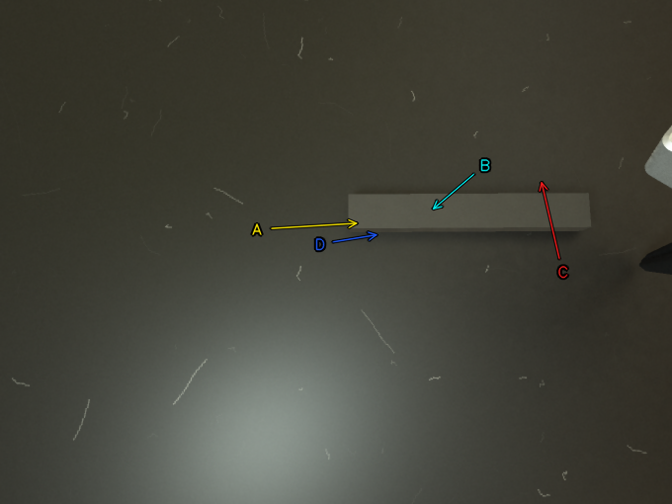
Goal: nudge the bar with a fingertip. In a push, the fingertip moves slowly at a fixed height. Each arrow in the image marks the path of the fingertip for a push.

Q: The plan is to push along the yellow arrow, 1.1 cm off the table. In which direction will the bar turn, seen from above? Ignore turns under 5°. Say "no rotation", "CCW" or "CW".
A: no rotation

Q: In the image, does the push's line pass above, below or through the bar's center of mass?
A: Through it

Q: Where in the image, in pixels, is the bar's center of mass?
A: [467, 212]

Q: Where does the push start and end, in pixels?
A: From [271, 228] to [356, 223]
